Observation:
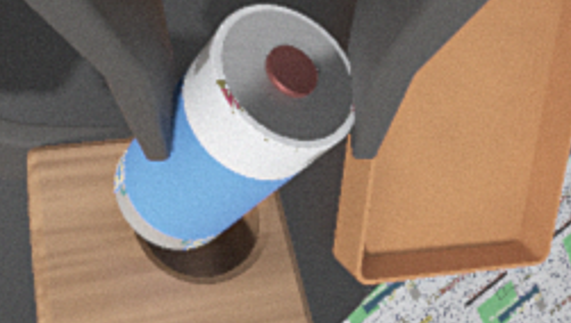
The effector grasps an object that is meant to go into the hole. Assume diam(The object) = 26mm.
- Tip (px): (174, 188)
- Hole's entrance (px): (203, 213)
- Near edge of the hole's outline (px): (178, 269)
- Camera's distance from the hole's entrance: 15.8 cm
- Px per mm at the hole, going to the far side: 4.3
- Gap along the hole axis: 7 mm
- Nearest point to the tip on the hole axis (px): (209, 201)
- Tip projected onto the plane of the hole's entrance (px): (169, 201)
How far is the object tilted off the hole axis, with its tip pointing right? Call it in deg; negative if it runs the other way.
-11
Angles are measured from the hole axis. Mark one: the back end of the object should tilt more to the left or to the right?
left
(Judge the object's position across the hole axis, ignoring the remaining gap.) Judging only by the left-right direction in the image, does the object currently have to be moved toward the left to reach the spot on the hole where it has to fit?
No
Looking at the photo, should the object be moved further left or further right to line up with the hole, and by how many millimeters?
Further right, 8 mm
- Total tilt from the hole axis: 12°
